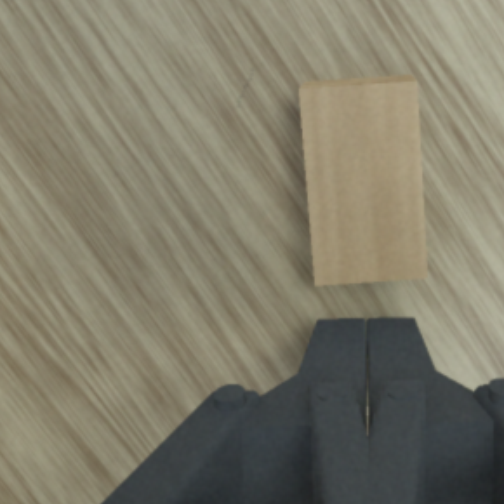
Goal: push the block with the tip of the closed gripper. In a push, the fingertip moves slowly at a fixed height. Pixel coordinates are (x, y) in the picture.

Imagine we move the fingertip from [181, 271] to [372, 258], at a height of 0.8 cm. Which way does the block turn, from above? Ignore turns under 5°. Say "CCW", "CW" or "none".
CCW
